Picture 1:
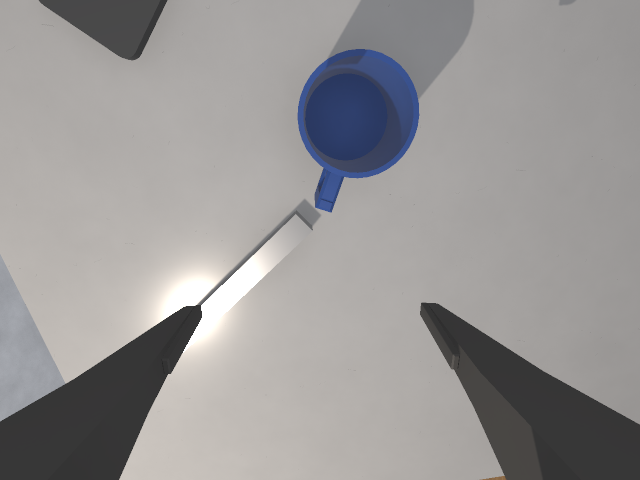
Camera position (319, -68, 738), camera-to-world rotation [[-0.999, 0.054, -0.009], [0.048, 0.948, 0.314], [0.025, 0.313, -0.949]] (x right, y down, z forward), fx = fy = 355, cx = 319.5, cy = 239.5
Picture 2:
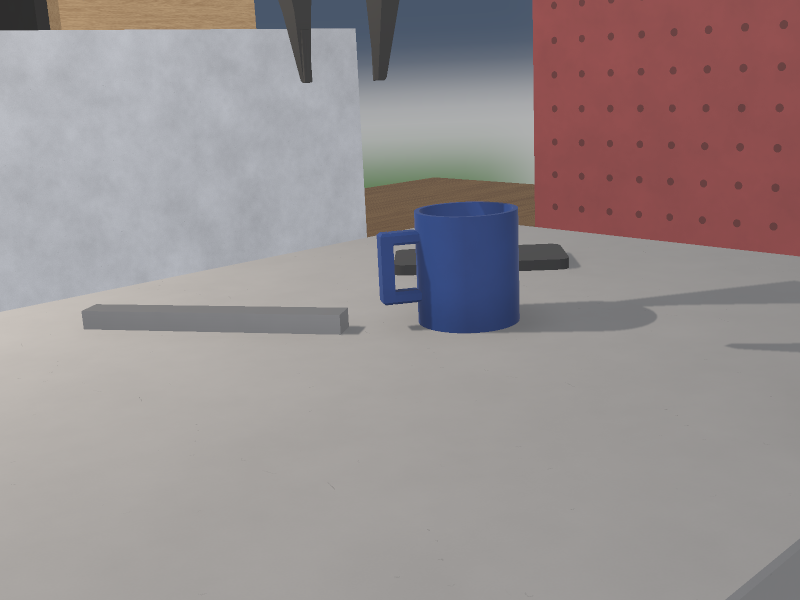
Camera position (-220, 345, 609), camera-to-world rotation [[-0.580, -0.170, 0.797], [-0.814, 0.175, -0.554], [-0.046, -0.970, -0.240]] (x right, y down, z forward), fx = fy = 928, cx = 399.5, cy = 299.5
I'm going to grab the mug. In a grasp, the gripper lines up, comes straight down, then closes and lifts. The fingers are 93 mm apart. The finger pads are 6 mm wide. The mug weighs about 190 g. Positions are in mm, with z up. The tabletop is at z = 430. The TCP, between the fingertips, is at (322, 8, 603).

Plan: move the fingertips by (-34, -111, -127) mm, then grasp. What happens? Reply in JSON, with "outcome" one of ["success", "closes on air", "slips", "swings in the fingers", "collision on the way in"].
{"outcome": "slips"}

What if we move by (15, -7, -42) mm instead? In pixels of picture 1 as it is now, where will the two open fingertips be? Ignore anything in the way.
(194, 261) and (370, 259)

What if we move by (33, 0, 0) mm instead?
(124, 315) and (343, 312)

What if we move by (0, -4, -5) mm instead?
(205, 297) and (418, 294)

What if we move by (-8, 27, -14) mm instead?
(234, 344) and (425, 341)

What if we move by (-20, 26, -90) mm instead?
(274, 276) and (409, 275)

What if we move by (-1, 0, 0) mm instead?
(204, 310) and (422, 308)

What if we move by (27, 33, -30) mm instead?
(176, 339) and (351, 337)

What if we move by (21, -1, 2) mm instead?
(149, 313) and (372, 310)
